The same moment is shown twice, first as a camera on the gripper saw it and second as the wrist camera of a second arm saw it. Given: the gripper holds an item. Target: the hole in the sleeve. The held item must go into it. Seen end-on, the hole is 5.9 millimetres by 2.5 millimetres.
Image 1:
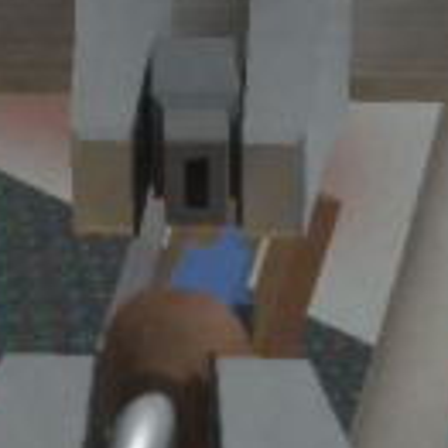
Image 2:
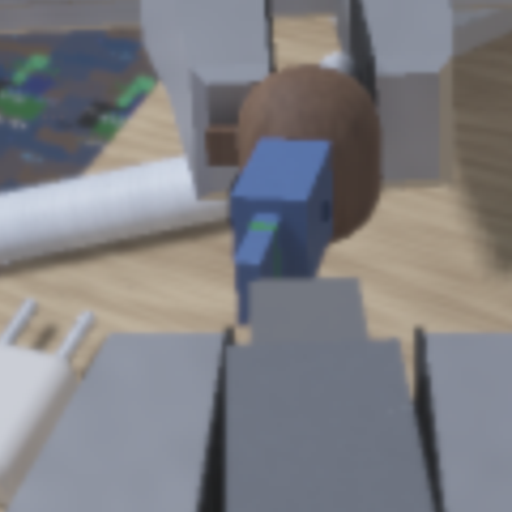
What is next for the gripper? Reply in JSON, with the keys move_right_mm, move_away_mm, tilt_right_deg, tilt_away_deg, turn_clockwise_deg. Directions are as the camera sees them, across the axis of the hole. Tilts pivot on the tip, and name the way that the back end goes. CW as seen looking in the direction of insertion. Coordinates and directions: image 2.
{"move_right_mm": 3.5, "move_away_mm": -2.1, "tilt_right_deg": -14, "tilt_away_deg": 0, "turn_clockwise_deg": -2}
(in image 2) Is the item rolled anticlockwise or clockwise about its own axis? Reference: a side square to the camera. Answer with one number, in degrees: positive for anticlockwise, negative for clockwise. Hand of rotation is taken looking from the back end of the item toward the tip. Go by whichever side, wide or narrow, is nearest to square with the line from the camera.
-24
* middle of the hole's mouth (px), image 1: (197, 183)
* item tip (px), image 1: (233, 250)
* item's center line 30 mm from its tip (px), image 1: (151, 429)
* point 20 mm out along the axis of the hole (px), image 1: (199, 278)
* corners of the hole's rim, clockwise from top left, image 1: (185, 158), (208, 158), (208, 208), (185, 209)
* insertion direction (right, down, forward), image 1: [0.01, -0.31, 0.95]
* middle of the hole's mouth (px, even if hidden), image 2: (304, 347)
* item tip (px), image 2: (248, 295)
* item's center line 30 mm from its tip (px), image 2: (325, 119)
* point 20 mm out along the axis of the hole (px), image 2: (290, 203)
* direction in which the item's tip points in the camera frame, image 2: [-0.17, 0.27, -0.95]
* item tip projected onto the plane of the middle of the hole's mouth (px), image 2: (251, 380)
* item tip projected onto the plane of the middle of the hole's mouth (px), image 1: (229, 202)
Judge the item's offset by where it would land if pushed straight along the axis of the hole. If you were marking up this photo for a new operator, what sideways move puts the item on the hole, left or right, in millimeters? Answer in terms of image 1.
Left, 3.3 mm
